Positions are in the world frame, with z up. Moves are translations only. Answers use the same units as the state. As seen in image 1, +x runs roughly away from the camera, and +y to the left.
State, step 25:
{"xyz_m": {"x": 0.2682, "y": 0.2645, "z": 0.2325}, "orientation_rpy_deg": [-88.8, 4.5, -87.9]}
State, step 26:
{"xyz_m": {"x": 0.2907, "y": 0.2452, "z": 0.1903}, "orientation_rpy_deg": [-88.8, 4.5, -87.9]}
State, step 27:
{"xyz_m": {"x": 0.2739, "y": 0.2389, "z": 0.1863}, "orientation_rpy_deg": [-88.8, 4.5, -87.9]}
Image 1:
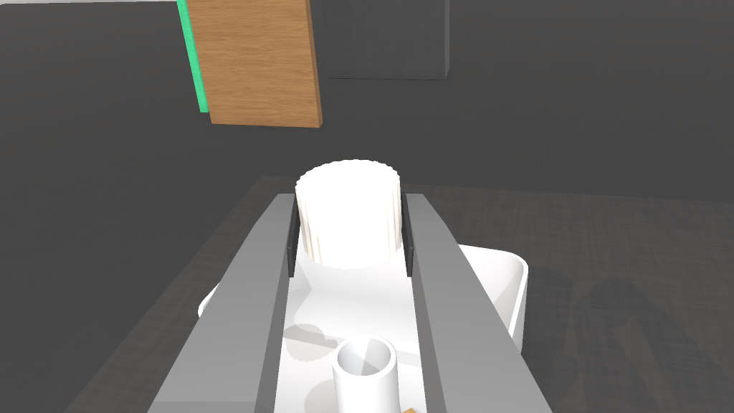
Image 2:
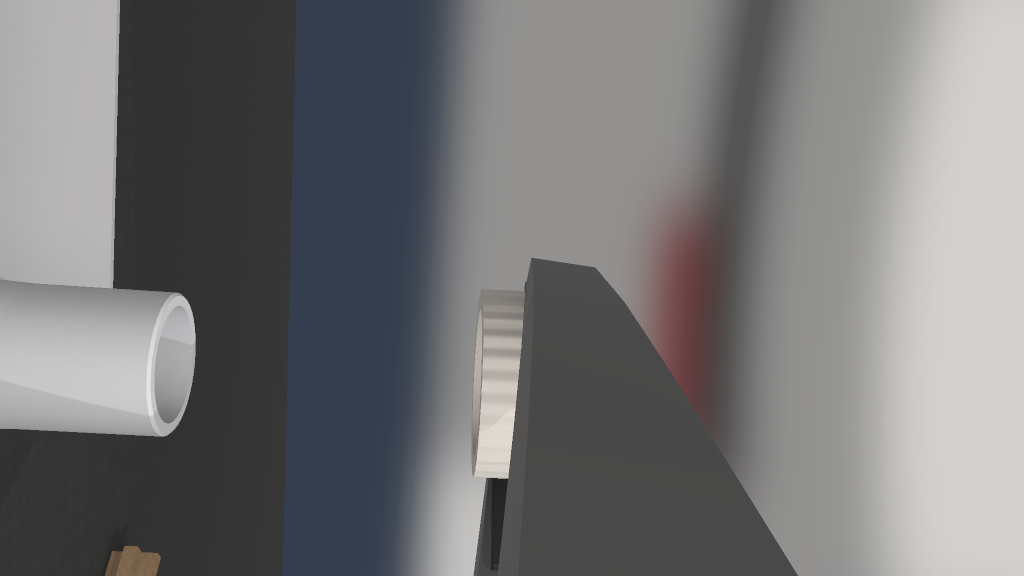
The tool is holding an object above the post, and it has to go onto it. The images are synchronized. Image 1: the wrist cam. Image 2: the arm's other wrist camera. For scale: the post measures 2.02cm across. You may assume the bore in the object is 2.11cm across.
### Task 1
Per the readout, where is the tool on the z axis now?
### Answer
0.1863 m

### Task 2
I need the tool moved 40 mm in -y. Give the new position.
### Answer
{"x": 0.2739, "y": 0.1989, "z": 0.1863}
